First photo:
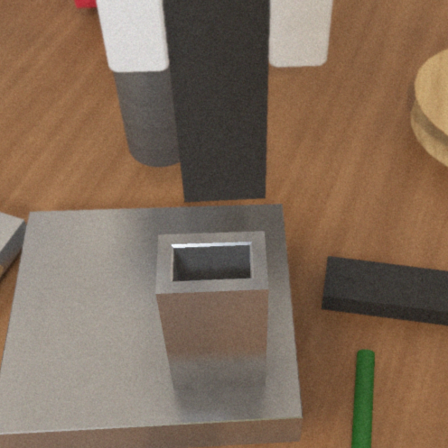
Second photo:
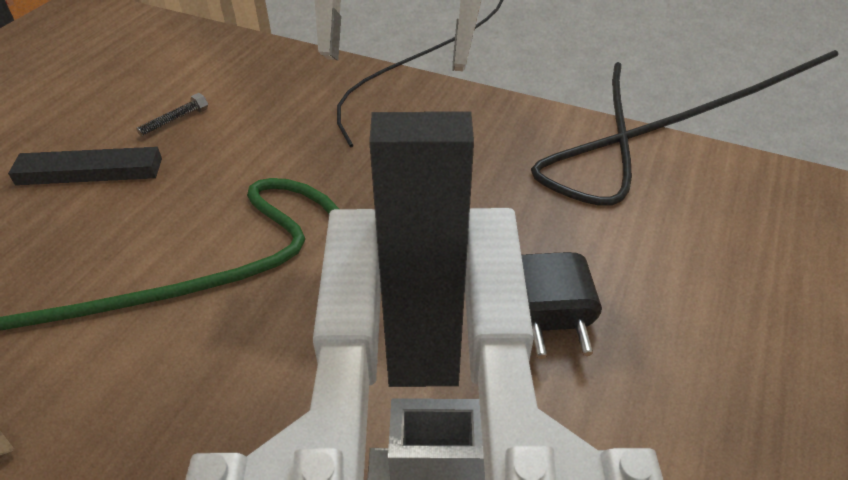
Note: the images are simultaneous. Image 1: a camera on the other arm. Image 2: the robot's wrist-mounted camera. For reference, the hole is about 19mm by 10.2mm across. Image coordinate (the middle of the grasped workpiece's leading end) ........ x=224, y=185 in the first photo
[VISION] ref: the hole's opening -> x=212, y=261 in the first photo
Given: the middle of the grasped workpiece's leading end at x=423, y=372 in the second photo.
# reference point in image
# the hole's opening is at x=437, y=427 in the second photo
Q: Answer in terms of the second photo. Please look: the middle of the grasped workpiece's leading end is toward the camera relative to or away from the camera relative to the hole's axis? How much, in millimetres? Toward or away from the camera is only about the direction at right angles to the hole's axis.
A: away, 0.2 mm

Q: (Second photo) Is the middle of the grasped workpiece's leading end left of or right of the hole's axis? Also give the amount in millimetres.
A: left, 3.8 mm

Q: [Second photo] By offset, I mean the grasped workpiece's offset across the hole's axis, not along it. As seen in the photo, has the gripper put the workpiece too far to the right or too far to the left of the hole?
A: It has put it too far to the left.

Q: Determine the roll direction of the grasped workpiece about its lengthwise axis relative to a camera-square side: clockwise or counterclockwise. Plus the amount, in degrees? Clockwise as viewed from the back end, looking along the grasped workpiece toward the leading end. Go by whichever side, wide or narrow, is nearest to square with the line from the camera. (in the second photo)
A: 0°
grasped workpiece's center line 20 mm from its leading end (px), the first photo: x=221, y=115
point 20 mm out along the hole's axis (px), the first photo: x=208, y=207
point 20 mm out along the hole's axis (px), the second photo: x=438, y=388
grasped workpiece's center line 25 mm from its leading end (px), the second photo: x=423, y=309
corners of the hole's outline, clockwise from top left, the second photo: x=404, y=410, x=471, y=411, x=472, y=444, x=402, y=444
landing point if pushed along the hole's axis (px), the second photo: x=424, y=426
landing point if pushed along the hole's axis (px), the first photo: x=227, y=261
